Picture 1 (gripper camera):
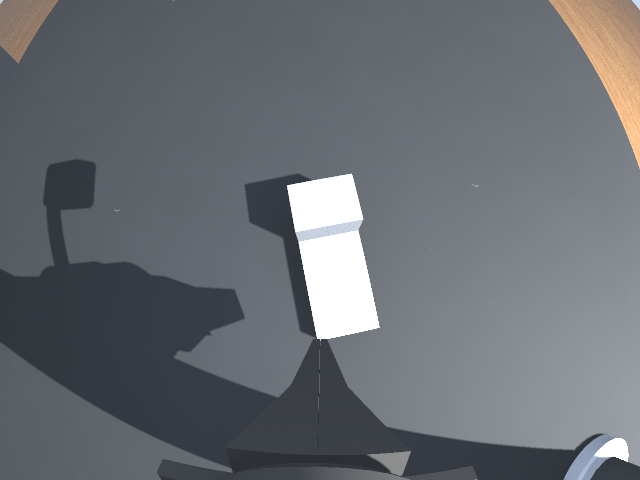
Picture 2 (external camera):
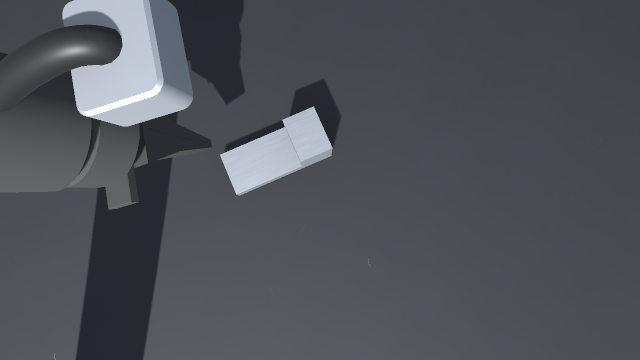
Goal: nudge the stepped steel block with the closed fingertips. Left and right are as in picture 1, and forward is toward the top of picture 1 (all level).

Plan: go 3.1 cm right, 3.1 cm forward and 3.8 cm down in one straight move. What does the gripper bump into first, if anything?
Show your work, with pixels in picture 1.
Path of the gripper's tip: [319, 353] to [372, 291]
Height above the table: 5.9 cm to 2.1 cm
Nothing is in the way.
Answer: Nothing
